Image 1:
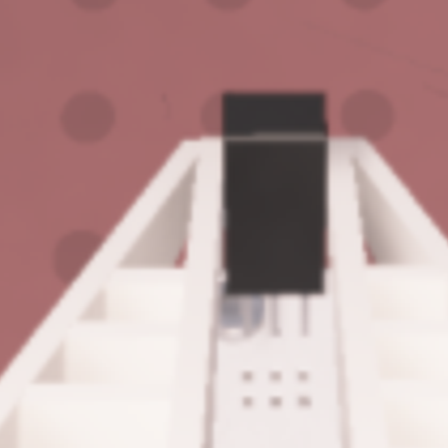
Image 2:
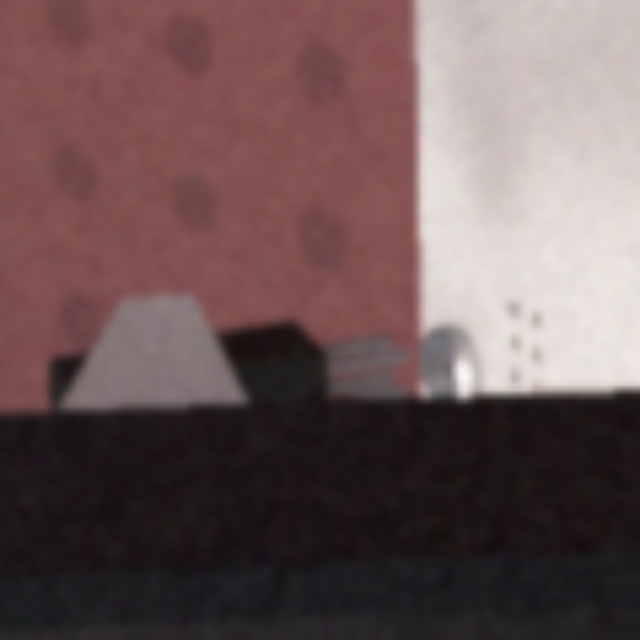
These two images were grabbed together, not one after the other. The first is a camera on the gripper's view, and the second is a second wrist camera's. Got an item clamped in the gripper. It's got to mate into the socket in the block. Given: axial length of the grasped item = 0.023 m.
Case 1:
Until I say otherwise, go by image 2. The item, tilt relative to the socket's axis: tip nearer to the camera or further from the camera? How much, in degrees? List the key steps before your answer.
If it were straight, the item would be seen about 60° from end-on
It's seen about 70° from end-on
Its back end leans 70 - 60 = 10° further from the camera, so its tip points nearer to the camera
=> nearer, 10°

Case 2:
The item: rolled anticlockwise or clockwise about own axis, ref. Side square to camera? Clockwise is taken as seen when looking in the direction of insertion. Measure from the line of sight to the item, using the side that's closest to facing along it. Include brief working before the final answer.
Across its tip, its midline runs from [398, 341] to [399, 423]
Square to the camera, that would run from [391, 338] to [406, 427]
So it's rolled about 26° clockwise
=> clockwise

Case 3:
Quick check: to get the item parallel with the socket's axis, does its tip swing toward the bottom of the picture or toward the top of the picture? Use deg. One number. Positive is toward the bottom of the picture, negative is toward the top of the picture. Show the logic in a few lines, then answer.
Tip at [398, 383]
10 mm back along its center line: [256, 406]
If it were straight, that would be at [270, 418]
The difference has a component of 15.0 px toward the top of the picture
At about 15.78 px/mm, that's 15.0 / 15.78 = 1.0 mm
Its back end leans asin(1.0 / 10) = 6° that way, so its tip points toward the bottom of the picture
=> -6
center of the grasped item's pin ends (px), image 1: [276, 323]
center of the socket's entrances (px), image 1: [276, 387]
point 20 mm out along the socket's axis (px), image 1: [275, 257]
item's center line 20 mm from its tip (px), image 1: [274, 144]
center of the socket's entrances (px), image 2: [523, 348]
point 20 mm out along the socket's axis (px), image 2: [274, 416]
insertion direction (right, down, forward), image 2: [0.87, -0.12, 0.47]
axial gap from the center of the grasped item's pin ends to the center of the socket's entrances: 10.4 mm
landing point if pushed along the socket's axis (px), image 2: [524, 348]
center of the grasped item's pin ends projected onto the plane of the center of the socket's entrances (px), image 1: [276, 388]
